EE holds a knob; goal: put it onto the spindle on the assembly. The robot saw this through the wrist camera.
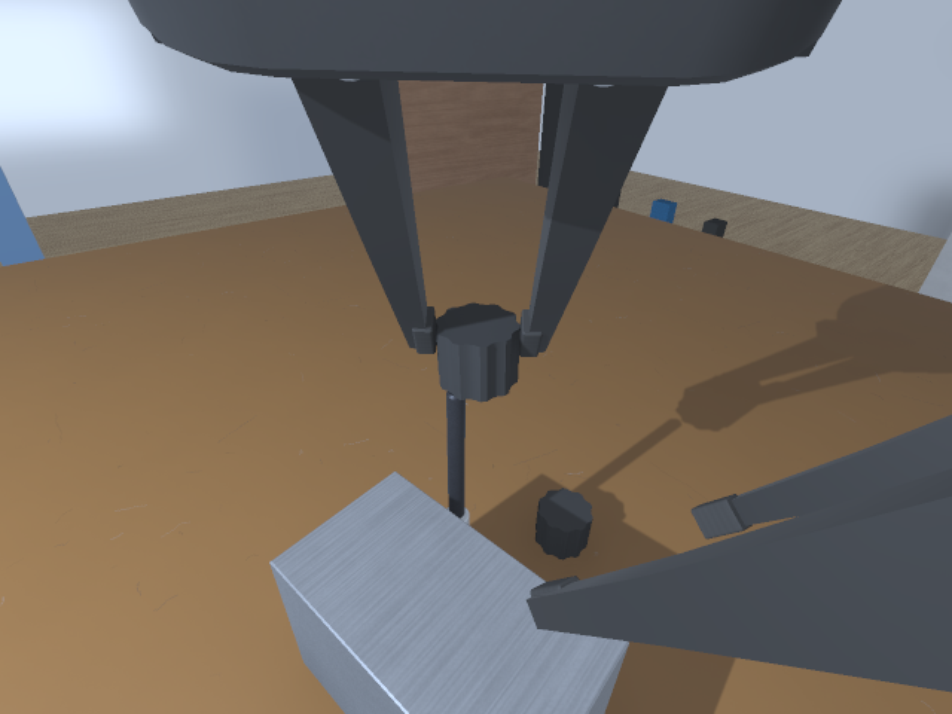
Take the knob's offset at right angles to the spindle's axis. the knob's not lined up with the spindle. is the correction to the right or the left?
to the left
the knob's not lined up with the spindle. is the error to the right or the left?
to the right
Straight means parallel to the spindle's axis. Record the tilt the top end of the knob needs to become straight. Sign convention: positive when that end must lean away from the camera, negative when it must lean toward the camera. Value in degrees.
2°
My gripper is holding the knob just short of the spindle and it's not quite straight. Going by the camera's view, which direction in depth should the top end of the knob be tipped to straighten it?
Away from the camera
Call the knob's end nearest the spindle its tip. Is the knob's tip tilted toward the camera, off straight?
No.
